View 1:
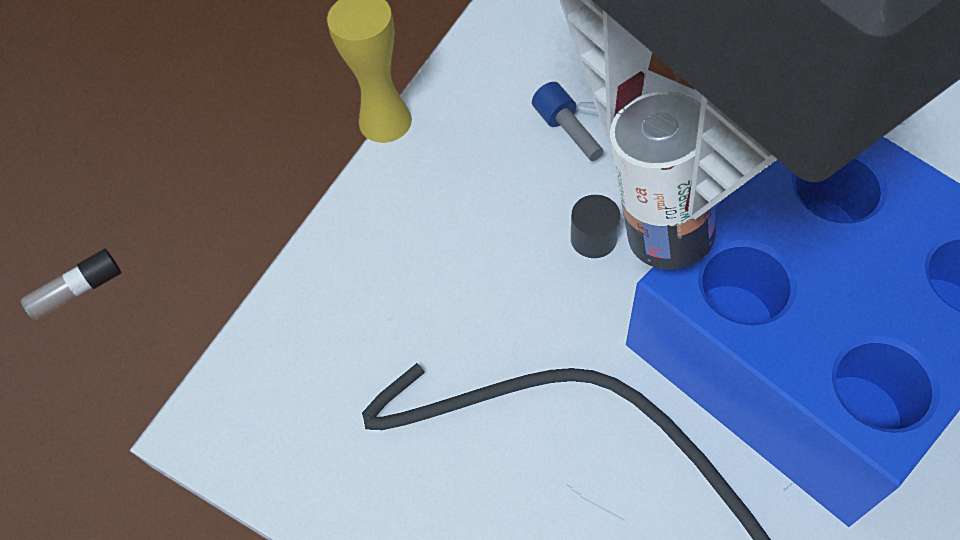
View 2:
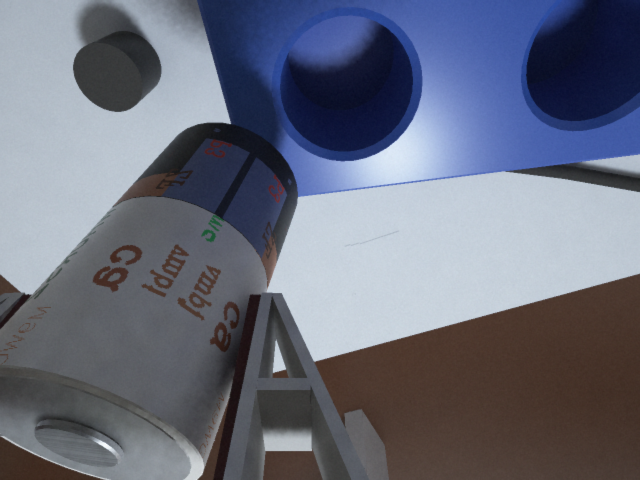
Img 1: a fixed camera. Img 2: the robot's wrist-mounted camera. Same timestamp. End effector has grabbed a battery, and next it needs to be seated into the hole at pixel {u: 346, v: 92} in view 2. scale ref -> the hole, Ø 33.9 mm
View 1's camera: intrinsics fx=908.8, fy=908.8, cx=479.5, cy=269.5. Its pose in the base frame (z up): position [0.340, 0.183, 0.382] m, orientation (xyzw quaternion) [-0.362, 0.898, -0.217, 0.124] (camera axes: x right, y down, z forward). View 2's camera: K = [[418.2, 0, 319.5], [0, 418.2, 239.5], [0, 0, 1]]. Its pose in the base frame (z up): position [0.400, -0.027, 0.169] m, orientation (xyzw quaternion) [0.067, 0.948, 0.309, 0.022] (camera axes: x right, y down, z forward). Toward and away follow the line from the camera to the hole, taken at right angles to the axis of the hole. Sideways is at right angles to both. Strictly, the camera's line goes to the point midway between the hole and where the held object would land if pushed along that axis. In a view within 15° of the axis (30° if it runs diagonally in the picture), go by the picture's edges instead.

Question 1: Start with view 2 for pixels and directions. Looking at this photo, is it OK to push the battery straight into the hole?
No. Tilt the battery's tail end 9° right and 7° towards the camera, pivoting on its tip. Move the battery 24.7 mm right and 21.6 mm towards the camera. Then slide it straight in.
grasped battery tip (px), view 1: [671, 233]
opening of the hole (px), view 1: [747, 281]
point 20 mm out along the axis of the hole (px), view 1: [757, 256]
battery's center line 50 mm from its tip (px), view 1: [662, 149]
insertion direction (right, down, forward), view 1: [0.07, 0.48, 0.88]
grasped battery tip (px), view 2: [231, 185]
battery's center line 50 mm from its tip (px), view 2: [125, 366]
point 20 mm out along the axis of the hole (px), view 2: [351, 120]
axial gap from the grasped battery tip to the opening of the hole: 17.9 mm
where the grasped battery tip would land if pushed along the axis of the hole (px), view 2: [242, 154]
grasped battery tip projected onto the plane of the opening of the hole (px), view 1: [665, 256]
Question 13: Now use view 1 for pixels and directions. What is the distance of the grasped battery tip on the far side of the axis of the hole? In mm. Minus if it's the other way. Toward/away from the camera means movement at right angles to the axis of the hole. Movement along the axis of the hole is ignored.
0.2
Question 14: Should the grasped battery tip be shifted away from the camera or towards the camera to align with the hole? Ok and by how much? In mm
towards, 0.2 mm
